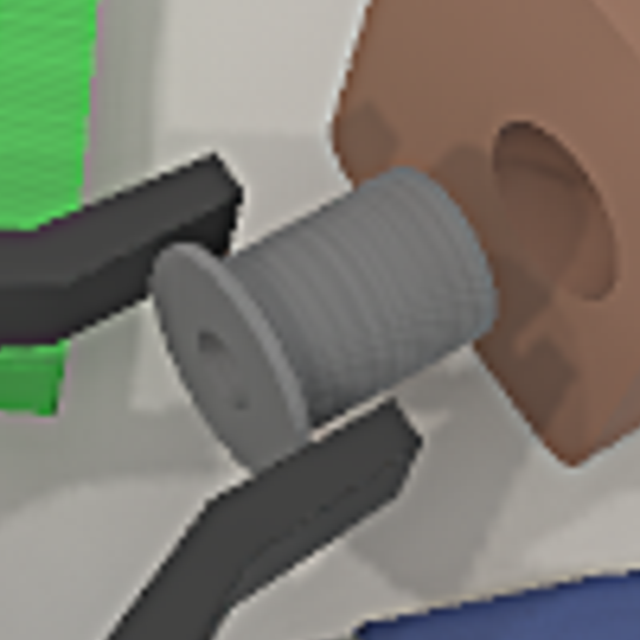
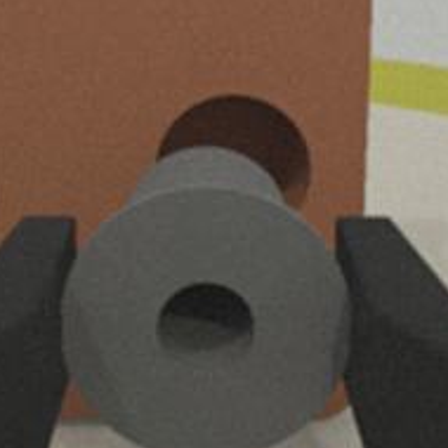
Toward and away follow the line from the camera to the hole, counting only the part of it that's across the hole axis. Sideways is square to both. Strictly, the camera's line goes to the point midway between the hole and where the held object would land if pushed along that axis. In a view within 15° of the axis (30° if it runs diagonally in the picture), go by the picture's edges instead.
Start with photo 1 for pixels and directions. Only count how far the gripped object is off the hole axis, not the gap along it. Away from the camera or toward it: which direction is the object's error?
Away from the camera.
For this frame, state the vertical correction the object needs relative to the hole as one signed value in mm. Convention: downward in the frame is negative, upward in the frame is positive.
-3 mm
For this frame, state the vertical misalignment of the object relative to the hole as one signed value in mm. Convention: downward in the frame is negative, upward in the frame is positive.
+3 mm
